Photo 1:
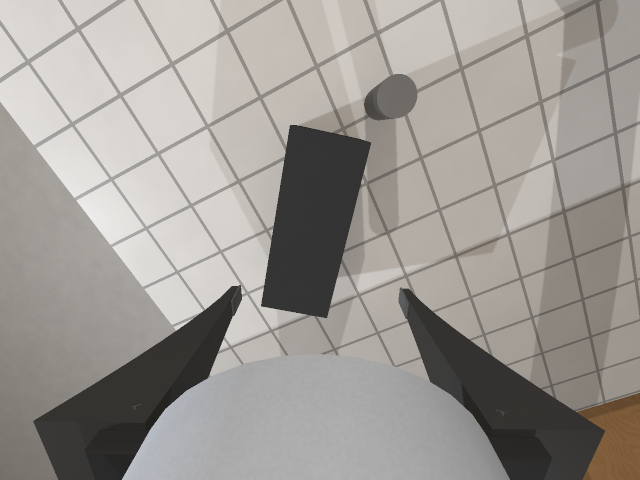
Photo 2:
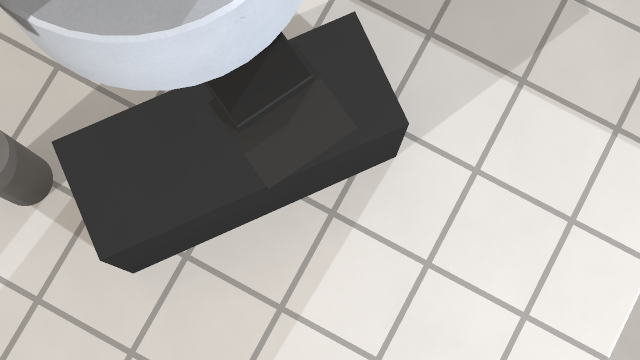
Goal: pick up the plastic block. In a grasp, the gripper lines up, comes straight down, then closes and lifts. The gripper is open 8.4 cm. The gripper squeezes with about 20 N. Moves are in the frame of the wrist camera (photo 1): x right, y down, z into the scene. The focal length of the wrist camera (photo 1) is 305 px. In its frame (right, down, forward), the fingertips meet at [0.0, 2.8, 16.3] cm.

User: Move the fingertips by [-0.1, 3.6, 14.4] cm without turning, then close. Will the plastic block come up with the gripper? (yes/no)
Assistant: no

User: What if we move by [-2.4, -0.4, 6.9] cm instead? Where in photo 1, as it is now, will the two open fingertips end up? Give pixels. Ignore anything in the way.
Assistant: [233, 271] and [344, 272]

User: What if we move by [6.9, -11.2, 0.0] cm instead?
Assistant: [370, 81] and [528, 84]
